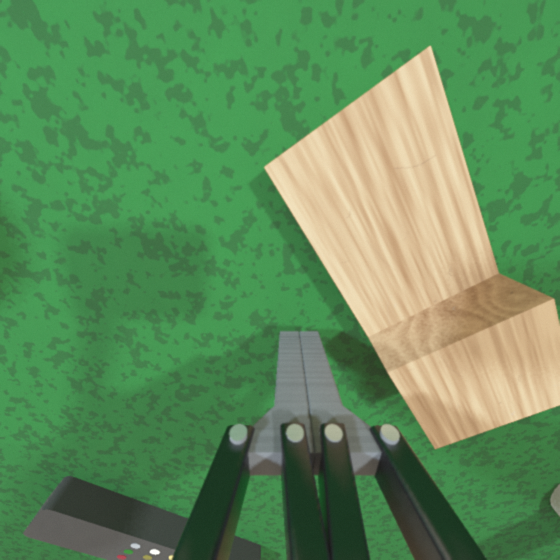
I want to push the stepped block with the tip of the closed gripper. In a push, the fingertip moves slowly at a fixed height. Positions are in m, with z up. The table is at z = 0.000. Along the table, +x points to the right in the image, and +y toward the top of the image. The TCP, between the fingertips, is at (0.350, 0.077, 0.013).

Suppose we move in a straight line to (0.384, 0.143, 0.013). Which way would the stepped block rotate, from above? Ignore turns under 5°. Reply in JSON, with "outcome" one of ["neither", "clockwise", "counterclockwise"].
{"outcome": "clockwise"}

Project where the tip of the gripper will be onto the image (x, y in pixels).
(400, 190)

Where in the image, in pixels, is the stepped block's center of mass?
(428, 306)

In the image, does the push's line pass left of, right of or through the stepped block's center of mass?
Left of it
